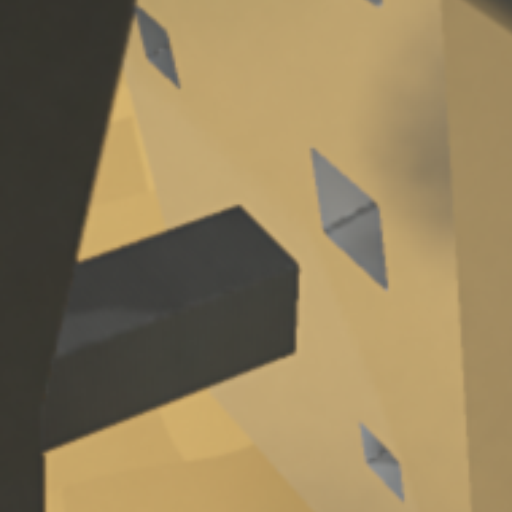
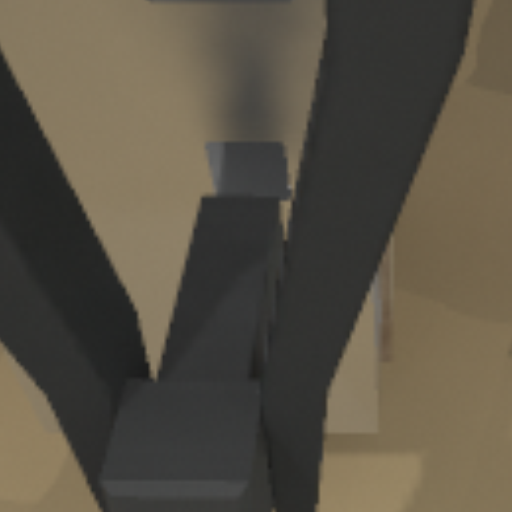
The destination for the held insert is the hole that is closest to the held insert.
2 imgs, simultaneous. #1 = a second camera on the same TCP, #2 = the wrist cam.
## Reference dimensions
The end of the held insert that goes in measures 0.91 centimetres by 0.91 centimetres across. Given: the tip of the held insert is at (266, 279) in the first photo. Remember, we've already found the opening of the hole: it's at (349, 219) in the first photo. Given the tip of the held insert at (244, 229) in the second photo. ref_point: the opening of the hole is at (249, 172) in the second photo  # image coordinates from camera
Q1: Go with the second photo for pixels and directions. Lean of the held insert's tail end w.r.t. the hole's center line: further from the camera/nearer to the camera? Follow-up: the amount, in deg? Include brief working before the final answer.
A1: Tip at (244, 229)
30 mm back along its center line: (209, 407)
If it were straight, that would be at (221, 445)
The difference has a component of 30.7 px nearer to the camera
At about 5.4 px/mm, that's 30.7 / 5.4 = 5.7 mm
Its tail end leans asin(5.7 / 30) = 11° that way, so its tip points further from the camera
Final answer: nearer, 11 degrees

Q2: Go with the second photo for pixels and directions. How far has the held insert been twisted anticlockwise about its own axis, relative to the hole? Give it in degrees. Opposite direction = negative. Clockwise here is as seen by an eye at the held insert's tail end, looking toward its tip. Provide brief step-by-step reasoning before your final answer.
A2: Across its tip, its midline runs from (205, 229) to (283, 229)
Matched to the hole, that would run from (205, 229) to (283, 229)
So it's rolled about 0°
Final answer: 0

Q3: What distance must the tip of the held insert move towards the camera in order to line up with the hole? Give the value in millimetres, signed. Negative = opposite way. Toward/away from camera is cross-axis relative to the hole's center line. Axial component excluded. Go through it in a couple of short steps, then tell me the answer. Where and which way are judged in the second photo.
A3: The second photo: tip at (244, 229), hole at (249, 172)
The first photo: tip at (266, 279), hole at (349, 219)
Let g be the gap along the axis, d the offset away from the second photo's camera, and s the offset to the right in the second photo
s ≈ 0.1 mm
In the second photo it looks 6.5 mm out along the axis: 0.69 g + 0.72 d = 6.5
In the first photo it looks 7.8 mm out along the axis: 0.93 g + 0.31 d - 0.19 s = 7.8
Solving: g = 7.9 mm, d = 1.4 mm
Final answer: 1.4

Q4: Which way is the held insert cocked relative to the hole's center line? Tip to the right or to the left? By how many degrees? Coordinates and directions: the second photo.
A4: right, 3 degrees
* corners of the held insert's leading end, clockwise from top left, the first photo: (237, 201), (300, 264), (295, 357), (236, 293)
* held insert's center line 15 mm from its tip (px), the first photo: (95, 343)
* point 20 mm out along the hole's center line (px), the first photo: (132, 343)
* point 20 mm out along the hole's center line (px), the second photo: (235, 301)
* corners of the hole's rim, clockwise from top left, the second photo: (204, 141), (284, 141), (292, 200), (216, 200)
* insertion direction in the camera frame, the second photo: [0.00, -0.86, 0.51]
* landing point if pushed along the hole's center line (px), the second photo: (249, 181)
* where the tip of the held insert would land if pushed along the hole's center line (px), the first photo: (350, 231)
